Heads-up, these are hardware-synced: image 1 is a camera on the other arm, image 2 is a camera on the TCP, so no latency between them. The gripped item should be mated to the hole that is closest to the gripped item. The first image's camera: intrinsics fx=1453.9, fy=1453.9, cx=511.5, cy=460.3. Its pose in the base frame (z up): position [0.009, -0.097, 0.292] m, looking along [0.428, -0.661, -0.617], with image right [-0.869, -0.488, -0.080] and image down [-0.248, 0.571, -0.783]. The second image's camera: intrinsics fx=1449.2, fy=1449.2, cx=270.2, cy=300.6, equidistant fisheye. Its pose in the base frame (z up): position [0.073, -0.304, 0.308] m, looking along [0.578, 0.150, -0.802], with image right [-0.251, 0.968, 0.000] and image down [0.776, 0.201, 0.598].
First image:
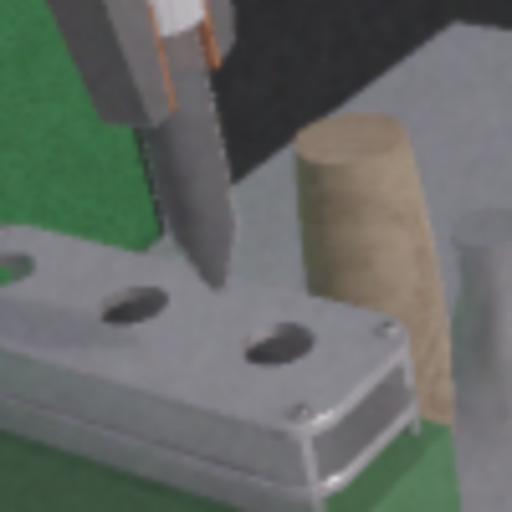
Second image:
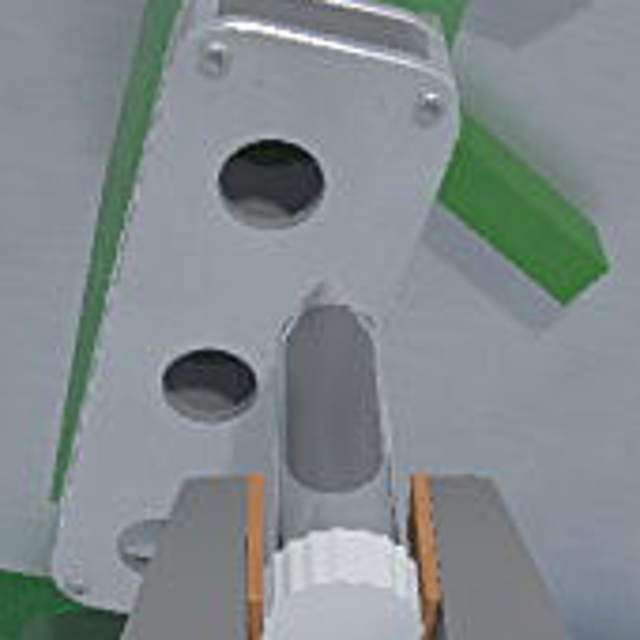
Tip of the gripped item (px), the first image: [218, 289]
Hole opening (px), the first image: [278, 343]
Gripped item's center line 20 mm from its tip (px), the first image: [195, 194]
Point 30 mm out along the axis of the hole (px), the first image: [248, 208]
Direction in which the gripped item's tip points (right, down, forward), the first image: [0.08, 0.78, 0.62]
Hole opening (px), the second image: [271, 185]
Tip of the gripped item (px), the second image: [325, 289]
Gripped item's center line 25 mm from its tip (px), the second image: [331, 413]
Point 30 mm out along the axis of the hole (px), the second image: [271, 316]
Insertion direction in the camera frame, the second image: [0.00, -0.60, 0.80]
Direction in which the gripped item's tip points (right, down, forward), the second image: [0.00, -0.60, 0.80]
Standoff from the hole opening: 16 mm
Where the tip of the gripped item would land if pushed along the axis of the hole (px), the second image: [322, 221]
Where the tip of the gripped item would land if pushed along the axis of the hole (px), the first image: [235, 362]
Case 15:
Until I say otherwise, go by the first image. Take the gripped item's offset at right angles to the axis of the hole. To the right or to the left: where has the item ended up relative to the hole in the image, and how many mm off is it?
To the left, 9 mm
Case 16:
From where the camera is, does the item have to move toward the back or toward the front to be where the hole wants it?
back
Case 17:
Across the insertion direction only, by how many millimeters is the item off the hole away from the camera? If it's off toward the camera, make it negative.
-3 mm
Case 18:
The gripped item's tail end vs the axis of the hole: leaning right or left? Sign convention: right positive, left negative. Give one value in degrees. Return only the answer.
0
